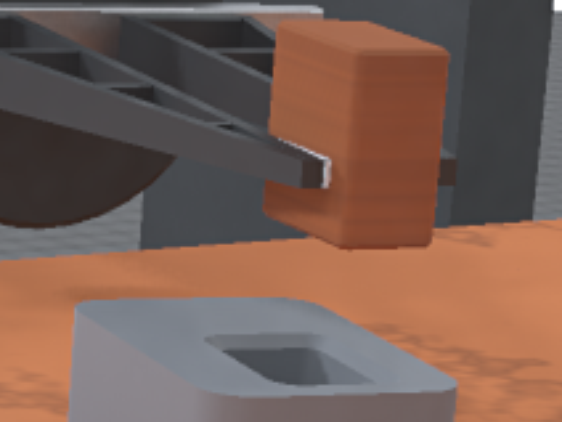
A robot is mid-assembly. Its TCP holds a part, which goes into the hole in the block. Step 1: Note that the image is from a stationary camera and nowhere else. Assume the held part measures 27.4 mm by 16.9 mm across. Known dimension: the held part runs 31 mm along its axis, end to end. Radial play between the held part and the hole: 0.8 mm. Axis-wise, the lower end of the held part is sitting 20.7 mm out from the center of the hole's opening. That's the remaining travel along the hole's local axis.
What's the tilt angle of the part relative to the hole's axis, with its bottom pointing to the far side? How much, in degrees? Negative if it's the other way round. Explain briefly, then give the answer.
If it were straight, the part would be seen about 79° from end-on
It's seen about 79° from end-on
Its tail end leans 79 - 79 = 0°
Final answer: 0

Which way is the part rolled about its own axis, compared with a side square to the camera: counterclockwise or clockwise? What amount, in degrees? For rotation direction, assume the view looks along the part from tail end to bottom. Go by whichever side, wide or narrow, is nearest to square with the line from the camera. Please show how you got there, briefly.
Across its bottom, its midline runs from [303, 232] to [388, 230]
Square to the camera, that would run from [297, 226] to [394, 235]
So it's rolled about 30° counterclockwise
Final answer: Counterclockwise, 30°

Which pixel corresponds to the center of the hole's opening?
[301, 358]

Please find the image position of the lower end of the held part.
[346, 231]

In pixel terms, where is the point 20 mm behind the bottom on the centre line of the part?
[356, 103]

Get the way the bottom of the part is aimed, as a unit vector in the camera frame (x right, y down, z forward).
[-0.09, 0.95, 0.31]

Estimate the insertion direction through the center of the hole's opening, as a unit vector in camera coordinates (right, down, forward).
[-0.09, 0.95, 0.31]

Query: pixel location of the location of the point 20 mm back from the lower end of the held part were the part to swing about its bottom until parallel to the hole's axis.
[356, 103]

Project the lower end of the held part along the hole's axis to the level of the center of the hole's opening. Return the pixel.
[335, 360]
